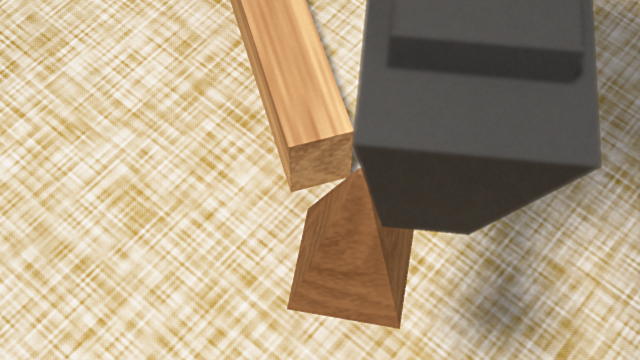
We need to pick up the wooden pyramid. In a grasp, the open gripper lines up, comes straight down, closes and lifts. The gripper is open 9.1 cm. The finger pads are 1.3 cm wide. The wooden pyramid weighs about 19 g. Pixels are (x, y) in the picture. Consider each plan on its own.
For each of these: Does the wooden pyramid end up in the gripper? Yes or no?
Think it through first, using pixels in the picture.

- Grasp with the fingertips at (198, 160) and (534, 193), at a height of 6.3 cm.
Way in: clear.
The fingers overlap it by 0.3 cm from their tips.
Width at the pads: 0.3 cm
Once gripped, the pads press on it about 15° from head-on.
Weight: about 19 g
Center of mass: (354, 245), 0.0 cm horizontally from the middle of where it's gripped
The pads can hold that.
Answer: Yes

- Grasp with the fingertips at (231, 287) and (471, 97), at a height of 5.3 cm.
Way in: clear.
The fingers overlap it by 1.3 cm from their tips.
Width at the pads: 1.1 cm
Once gripped, the pads press on it about 20° from head-on.
Weight: about 19 g
Center of mass: (354, 245), 0.0 cm horizontally from the middle of where it's gripped
The pads can hold that.
Answer: Yes
